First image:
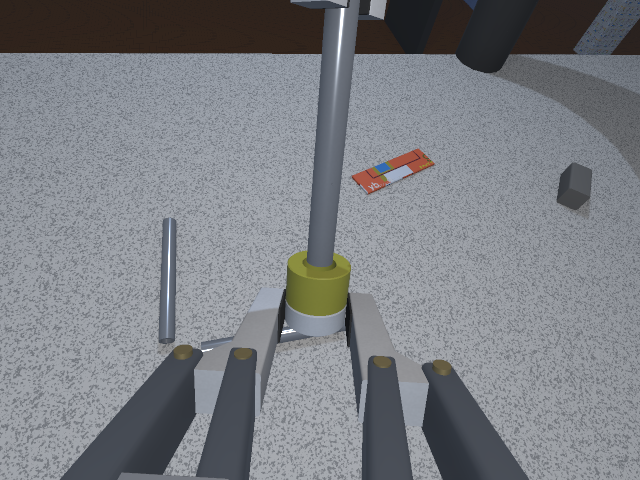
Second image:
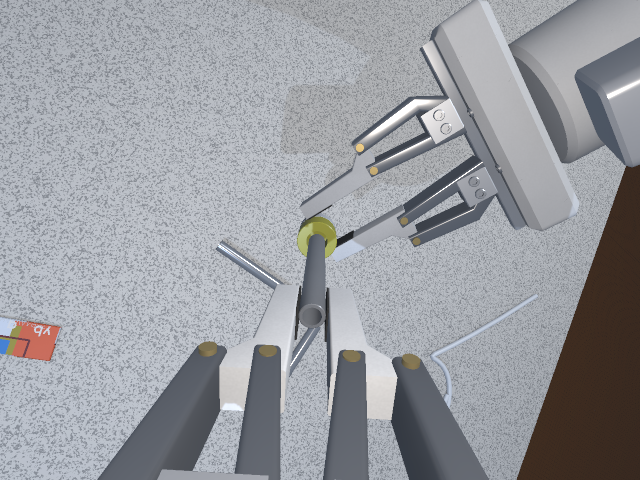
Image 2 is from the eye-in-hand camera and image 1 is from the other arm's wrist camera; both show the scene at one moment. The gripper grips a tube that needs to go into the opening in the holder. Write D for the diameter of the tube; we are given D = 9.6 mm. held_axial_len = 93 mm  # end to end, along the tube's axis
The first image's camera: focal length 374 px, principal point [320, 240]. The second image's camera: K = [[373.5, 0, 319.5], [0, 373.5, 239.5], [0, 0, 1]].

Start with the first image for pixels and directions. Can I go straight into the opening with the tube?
Yes. It's lined up and straight, so guide it straight in.
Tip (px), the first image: [319, 261]
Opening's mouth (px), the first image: [319, 263]
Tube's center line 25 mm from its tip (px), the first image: [325, 195]
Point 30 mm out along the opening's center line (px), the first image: [326, 184]
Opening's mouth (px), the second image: [316, 241]
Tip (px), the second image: [316, 241]
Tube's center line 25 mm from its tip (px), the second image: [316, 255]
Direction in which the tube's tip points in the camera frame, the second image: [0.01, -0.28, 0.96]
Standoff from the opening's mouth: 1 mm
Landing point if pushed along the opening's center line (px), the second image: [316, 241]
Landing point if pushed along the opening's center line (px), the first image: [319, 263]
